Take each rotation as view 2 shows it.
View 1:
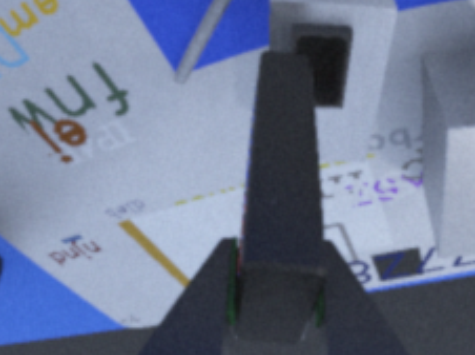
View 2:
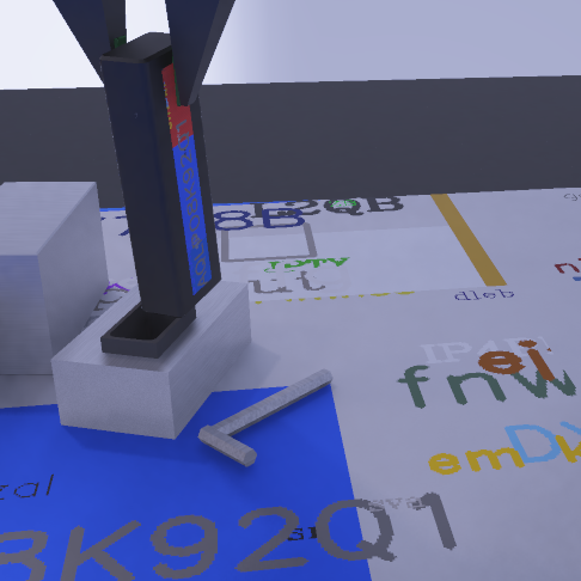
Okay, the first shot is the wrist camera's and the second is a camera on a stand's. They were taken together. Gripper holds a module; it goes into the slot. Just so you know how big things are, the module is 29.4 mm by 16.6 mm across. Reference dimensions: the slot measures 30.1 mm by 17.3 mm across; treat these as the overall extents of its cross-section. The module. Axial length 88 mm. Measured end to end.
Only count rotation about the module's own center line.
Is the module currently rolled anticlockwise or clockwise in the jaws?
clockwise
